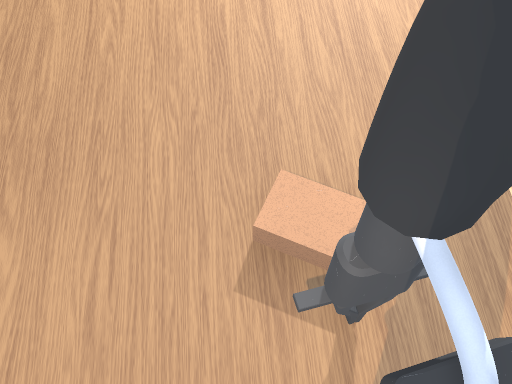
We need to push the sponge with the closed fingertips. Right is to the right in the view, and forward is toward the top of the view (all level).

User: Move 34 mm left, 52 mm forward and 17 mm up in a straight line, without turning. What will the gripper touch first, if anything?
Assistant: The sponge
